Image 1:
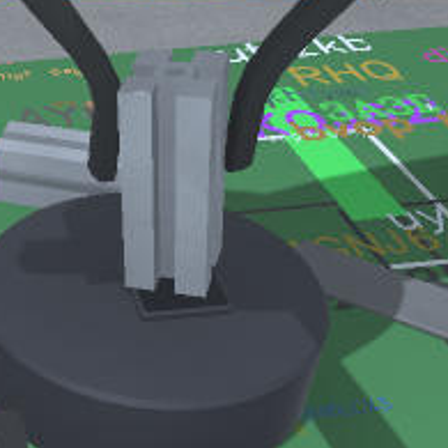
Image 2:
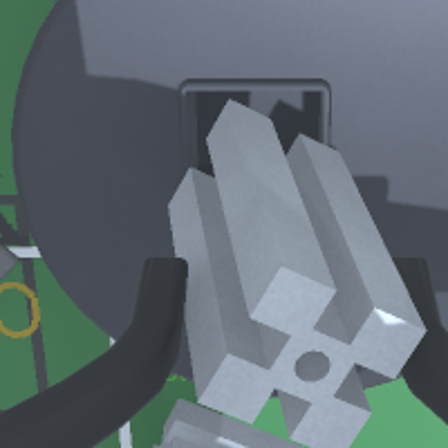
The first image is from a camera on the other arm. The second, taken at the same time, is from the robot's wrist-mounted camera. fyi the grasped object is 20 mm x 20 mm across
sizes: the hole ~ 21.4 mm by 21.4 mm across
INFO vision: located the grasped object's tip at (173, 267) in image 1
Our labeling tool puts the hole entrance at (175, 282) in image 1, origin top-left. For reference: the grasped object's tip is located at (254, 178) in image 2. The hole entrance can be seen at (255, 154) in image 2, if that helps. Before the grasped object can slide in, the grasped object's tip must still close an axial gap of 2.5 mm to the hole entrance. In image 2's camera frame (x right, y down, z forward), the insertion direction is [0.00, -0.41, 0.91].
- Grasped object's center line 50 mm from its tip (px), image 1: (174, 92)
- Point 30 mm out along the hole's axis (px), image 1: (193, 181)
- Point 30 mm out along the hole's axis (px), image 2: (250, 241)
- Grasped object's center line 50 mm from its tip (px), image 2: (305, 344)
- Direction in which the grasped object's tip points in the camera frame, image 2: [-0.15, -0.40, 0.91]
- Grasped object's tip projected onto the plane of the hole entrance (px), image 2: (254, 172)
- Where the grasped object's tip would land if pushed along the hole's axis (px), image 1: (172, 275)
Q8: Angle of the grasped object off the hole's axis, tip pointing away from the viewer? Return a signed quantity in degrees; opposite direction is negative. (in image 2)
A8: 1
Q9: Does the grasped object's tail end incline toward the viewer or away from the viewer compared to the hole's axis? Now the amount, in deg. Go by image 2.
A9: Toward, 1 degree
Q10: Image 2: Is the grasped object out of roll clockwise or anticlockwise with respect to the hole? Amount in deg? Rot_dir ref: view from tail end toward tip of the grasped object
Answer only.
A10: Clockwise, 30 degrees
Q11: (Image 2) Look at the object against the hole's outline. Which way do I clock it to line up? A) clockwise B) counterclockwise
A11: B
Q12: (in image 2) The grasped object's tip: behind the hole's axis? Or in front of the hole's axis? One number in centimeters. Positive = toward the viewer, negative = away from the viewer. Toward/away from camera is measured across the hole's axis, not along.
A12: -0.31
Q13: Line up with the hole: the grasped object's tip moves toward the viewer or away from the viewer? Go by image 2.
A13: Toward
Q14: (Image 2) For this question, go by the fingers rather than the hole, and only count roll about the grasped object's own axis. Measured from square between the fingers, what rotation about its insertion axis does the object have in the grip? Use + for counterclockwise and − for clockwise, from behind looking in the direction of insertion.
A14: -30°
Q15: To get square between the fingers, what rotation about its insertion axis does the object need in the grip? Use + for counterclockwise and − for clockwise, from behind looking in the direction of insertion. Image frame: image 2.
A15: 30°
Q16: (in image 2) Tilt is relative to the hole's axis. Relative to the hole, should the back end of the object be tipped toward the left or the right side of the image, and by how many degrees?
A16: Toward the left side, 8 degrees
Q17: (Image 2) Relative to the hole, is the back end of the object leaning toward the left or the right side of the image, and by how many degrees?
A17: Toward the right side, 8 degrees
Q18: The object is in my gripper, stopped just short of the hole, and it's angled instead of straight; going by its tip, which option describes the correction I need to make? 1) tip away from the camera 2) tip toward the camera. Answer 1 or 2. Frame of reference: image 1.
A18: 2
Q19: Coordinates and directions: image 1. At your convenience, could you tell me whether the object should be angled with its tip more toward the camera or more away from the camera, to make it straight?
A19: Toward
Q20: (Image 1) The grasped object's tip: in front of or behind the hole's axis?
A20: Behind
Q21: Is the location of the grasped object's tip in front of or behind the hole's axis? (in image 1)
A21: Behind
